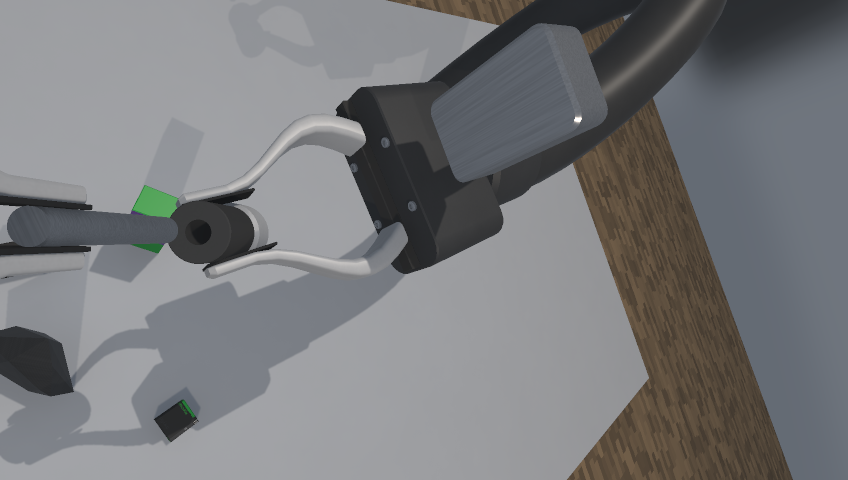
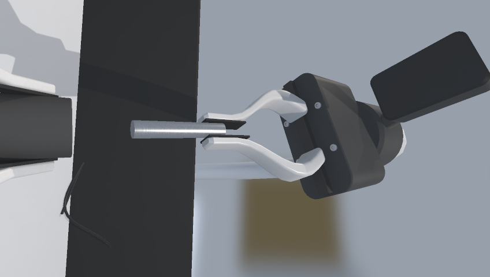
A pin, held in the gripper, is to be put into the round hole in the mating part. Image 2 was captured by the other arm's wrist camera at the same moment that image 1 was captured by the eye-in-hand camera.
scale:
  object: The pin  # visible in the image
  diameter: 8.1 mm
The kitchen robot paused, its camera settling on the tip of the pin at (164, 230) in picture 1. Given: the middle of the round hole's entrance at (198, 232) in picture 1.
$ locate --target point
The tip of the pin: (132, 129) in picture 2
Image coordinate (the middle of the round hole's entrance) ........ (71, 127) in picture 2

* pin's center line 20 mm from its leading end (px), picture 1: (120, 228)
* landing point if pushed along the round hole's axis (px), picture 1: (199, 231)
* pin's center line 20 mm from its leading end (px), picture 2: (176, 129)
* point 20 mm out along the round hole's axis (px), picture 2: (127, 128)
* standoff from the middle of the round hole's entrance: 21.7 mm

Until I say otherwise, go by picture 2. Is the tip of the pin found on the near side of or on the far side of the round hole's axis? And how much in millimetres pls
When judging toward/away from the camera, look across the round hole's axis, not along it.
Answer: near side, 0.4 mm
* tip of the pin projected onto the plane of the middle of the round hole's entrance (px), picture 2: (71, 128)

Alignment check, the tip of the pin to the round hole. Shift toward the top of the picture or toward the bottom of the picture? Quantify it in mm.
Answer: up, 0.2 mm
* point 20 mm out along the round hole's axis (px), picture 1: (166, 231)
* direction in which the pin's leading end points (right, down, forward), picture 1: [-0.05, -0.01, 1.00]

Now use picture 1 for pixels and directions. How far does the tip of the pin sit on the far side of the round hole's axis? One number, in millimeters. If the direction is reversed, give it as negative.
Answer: -0.3
